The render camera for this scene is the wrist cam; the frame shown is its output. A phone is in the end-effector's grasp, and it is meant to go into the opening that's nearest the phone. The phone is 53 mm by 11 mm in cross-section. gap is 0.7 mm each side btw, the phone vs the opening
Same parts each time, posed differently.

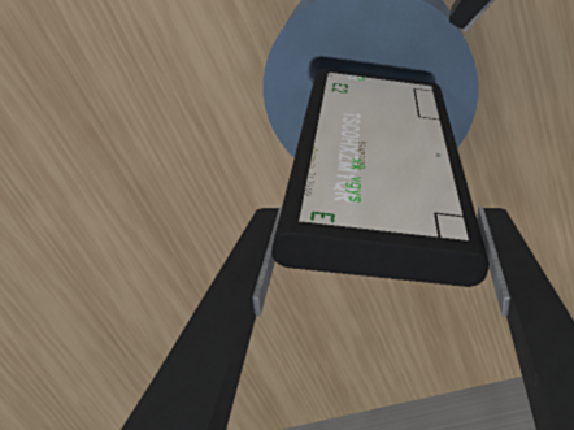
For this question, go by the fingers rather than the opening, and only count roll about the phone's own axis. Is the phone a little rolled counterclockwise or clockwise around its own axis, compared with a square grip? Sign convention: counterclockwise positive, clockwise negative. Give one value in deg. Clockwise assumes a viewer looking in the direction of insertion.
-8.6
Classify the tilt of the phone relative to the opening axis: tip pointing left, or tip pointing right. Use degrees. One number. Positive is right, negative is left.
-0.8
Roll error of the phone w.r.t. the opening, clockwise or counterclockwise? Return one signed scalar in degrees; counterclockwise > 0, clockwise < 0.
-0.2

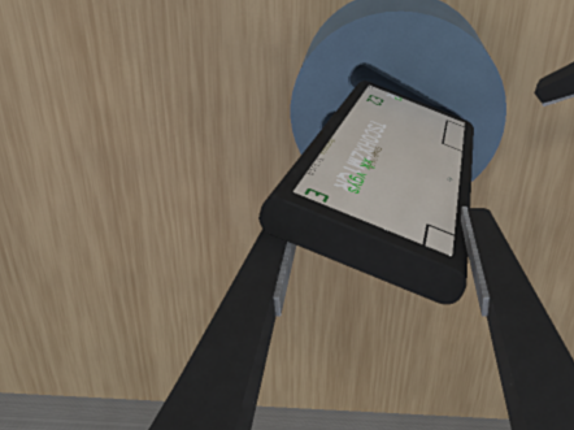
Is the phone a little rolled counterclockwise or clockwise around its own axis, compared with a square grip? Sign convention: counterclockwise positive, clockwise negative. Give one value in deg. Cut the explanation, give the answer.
-19.6
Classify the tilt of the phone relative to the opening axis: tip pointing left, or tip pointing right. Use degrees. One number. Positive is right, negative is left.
9.2
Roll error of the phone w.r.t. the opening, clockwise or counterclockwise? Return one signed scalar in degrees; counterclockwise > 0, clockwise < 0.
11.6

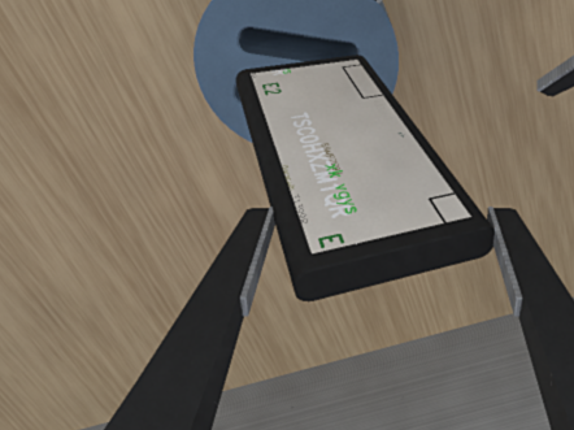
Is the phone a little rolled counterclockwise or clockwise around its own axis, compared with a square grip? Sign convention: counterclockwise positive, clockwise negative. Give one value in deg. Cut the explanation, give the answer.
-1.3
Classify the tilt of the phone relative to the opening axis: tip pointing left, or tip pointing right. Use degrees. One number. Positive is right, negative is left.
-14.9
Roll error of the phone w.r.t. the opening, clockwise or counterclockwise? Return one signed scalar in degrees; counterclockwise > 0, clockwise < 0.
10.8

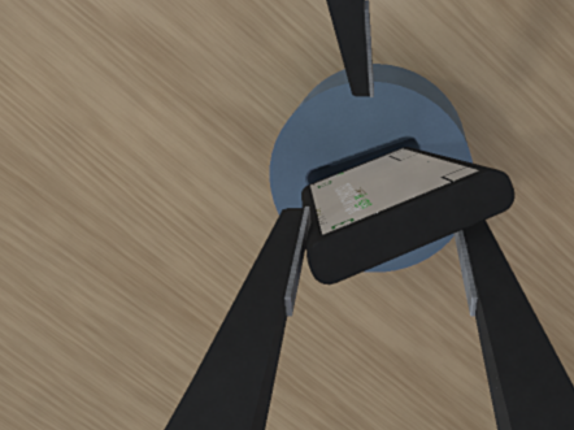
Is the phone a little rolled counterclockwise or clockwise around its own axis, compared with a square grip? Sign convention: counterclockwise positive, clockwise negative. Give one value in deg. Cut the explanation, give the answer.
20.8
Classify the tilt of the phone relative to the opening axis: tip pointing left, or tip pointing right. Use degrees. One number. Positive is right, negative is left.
-8.1
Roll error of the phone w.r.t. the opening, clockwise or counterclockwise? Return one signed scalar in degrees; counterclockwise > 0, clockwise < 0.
-1.4
